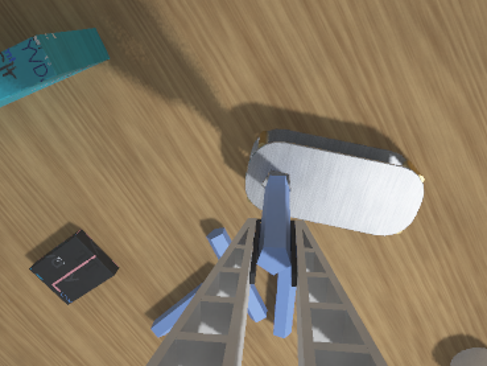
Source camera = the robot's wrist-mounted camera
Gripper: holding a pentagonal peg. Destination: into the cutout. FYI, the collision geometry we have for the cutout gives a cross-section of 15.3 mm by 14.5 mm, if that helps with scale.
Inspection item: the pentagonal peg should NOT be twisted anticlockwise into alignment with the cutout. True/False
True

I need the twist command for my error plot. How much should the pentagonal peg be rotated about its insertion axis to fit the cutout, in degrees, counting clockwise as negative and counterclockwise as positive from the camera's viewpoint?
-11.0°
